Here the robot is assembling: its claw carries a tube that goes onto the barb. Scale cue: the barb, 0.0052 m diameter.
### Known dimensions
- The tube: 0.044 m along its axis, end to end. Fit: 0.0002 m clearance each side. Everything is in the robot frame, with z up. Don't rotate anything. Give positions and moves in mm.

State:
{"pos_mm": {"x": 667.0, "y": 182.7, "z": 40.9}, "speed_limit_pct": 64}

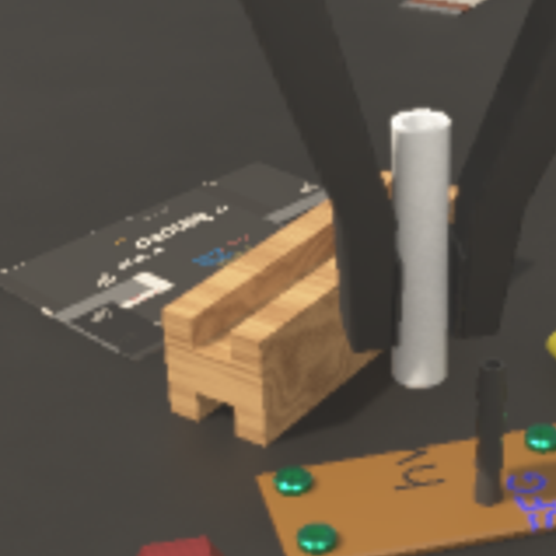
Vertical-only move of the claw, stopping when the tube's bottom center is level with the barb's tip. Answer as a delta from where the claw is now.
{"x": 0.0, "y": 0.0, "z": -2.0}
